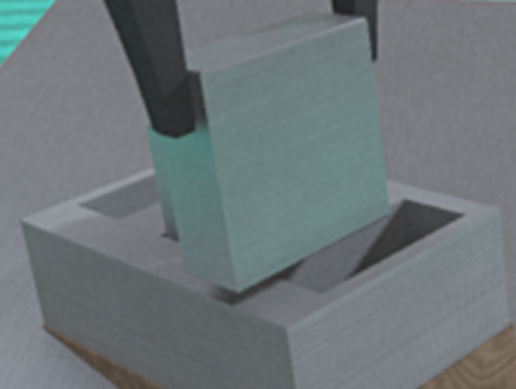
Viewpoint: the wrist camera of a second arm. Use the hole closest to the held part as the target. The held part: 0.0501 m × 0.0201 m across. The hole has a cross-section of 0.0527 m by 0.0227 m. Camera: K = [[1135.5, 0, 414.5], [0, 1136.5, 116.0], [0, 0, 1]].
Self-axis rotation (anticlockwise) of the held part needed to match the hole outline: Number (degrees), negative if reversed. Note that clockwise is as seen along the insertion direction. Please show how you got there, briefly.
Across its leading end, its midline runs from [213, 283] to [361, 209]
Matched to the hole, that would run from [213, 283] to [361, 209]
So it's rolled about 0°
Final answer: 0

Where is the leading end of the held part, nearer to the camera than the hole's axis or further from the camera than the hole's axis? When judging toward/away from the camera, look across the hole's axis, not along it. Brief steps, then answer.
Leading end at [291, 244], hole at [366, 242]
Gap along the axis ≈ 6.1 mm
Pushed straight in, it lands at [294, 266]
Its miss has a component of 13.2 px nearer to the camera
Scale that way ≈ 1.65 px/mm
Offset = 13.2 / 1.65 = 8.0 mm
Final answer: nearer

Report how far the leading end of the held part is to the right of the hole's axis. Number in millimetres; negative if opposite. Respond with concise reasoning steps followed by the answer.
Leading end at [291, 244], hole at [366, 242]
Gap along the axis ≈ 6.1 mm
Pushed straight in, it lands at [294, 266]
Its miss has a component of 74.6 px to the left
Scale that way ≈ 3.97 px/mm
Offset = 74.6 / 3.97 = 18.8 mm
Final answer: -18.8

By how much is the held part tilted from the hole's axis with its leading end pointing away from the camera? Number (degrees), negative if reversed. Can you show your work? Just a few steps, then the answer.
If it were straight, the held part would be seen about 66° from end-on
It's seen about 66° from end-on
Its tail end leans 66 - 66 = 0°
Final answer: 0

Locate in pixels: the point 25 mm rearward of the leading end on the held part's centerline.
[277, 149]

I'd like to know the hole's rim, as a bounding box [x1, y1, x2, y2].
[260, 198, 466, 294]

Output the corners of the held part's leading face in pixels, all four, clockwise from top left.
[189, 273], [336, 202], [386, 216], [238, 292]

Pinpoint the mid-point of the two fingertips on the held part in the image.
[274, 97]
